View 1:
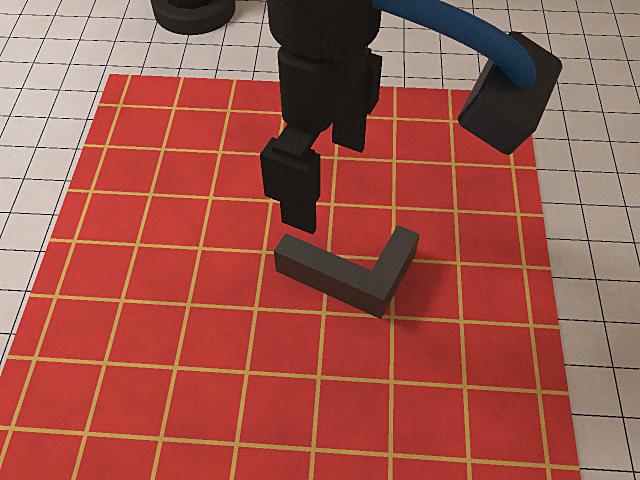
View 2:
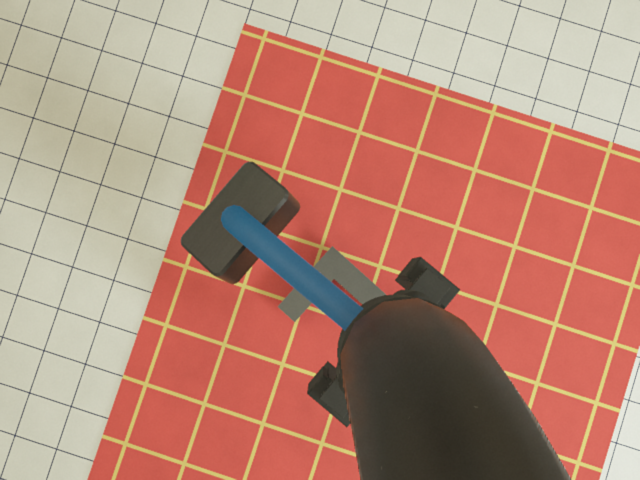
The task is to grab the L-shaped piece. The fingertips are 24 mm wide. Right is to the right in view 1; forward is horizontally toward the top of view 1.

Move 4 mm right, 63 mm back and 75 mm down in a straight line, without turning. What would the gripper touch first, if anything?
The L-shaped piece
